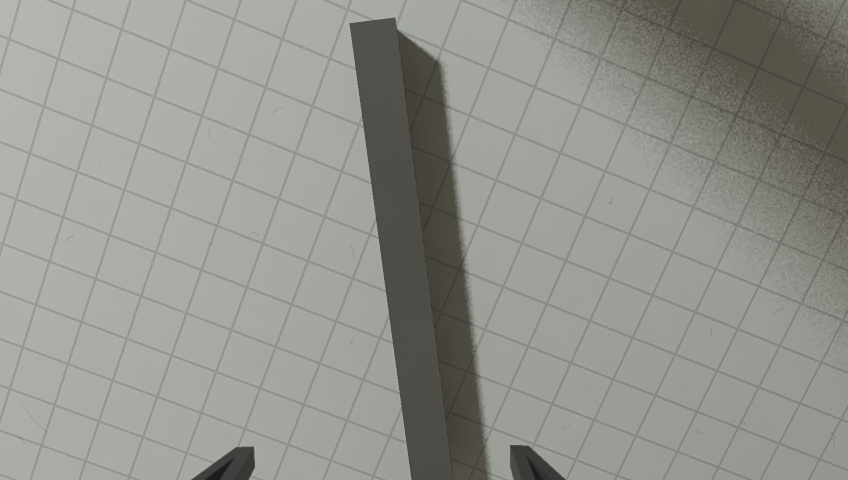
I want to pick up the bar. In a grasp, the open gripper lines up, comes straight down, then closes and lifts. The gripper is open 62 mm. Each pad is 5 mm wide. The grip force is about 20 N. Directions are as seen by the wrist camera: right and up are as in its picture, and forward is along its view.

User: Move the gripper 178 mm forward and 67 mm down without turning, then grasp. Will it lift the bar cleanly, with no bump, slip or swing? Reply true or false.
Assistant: true

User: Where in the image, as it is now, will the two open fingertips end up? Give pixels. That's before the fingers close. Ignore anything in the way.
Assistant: (348, 458) and (461, 457)

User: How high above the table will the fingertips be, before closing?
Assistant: 8 mm

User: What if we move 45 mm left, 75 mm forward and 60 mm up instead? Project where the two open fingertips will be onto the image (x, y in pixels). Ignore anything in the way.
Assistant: (191, 219) and (358, 218)

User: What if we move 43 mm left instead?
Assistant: (75, 456) and (331, 455)

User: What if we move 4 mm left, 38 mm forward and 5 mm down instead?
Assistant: (276, 426) and (477, 424)
